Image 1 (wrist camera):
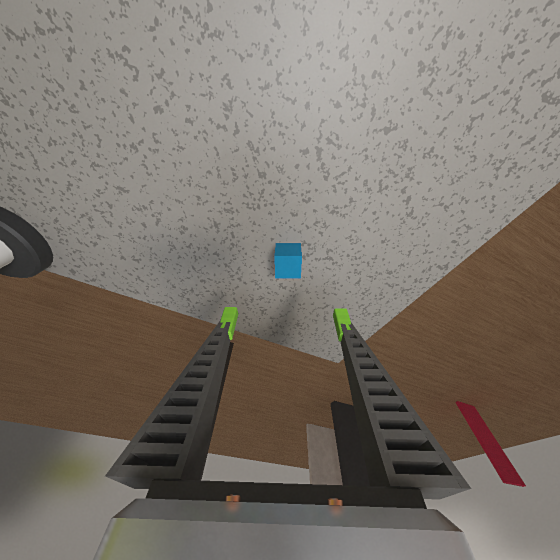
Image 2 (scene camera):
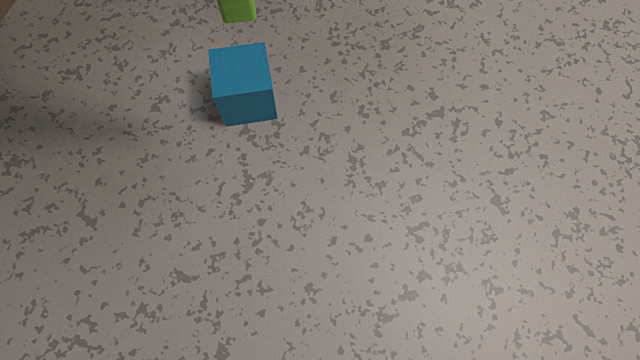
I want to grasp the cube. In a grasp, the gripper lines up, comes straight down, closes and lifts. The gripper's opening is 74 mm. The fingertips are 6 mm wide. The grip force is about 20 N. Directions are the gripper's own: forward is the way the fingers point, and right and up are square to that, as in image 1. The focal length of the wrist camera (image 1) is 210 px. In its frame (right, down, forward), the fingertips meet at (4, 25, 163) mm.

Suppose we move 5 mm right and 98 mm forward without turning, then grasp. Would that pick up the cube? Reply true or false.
true

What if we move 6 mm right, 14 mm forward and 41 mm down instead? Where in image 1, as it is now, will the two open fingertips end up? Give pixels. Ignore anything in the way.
(252, 329) and (330, 331)

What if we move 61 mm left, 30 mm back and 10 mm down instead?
(145, 350) and (250, 352)
